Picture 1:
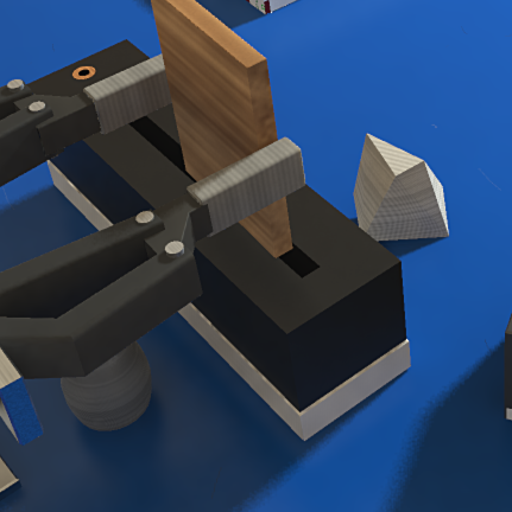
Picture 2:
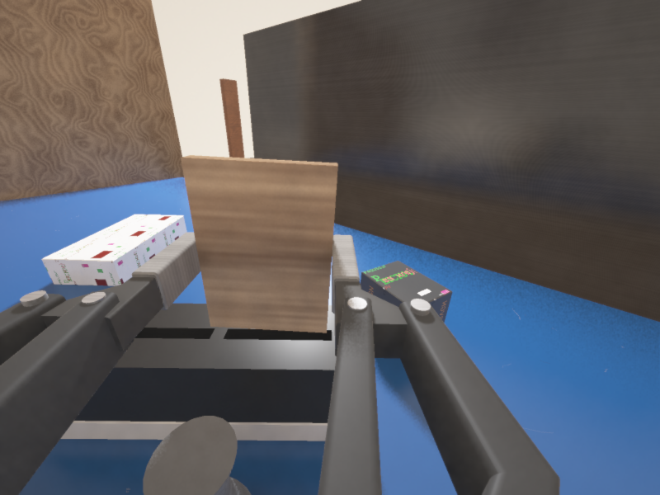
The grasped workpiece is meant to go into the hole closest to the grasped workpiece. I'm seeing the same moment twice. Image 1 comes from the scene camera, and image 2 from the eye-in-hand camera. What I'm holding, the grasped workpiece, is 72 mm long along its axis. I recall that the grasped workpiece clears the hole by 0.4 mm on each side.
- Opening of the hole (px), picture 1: (262, 229)
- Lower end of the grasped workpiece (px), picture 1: (237, 208)
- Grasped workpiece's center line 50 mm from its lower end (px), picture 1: (215, 83)
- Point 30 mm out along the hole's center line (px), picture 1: (250, 158)
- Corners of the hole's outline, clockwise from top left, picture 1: (208, 194), (226, 184), (320, 266), (301, 278)
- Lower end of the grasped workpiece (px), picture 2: (270, 325)
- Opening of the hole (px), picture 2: (278, 334)
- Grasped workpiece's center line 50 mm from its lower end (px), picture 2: (264, 222)
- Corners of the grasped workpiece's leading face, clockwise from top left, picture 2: (216, 317), (326, 323), (326, 333), (210, 326)
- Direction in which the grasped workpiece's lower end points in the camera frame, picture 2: [-0.05, 0.90, 0.43]
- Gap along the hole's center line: 11.4 mm
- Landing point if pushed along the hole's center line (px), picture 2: (271, 343)
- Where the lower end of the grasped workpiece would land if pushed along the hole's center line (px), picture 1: (242, 234)
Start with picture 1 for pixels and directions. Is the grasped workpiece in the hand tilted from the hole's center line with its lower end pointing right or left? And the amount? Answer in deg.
0°
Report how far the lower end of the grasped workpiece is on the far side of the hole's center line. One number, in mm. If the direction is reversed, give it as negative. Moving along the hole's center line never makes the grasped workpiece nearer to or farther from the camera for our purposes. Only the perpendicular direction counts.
-0.7
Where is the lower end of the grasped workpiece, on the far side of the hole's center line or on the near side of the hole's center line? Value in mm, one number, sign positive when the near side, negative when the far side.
0.7
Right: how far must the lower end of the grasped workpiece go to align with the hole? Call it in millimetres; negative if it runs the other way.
6.5
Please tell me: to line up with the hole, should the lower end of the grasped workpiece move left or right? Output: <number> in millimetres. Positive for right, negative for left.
6.5
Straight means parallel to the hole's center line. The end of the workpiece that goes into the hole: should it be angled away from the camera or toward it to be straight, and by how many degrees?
Toward the camera, 2°
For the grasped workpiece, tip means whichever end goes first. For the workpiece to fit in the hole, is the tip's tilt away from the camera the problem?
Yes
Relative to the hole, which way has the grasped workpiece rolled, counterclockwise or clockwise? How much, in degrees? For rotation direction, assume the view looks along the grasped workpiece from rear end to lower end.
Clockwise, 2°
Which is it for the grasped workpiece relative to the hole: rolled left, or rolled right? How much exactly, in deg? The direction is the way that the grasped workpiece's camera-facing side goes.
Left, 2°
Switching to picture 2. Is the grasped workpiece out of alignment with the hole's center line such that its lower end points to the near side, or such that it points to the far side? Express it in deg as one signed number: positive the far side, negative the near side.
1
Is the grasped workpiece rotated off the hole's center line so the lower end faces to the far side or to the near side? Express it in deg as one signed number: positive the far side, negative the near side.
1
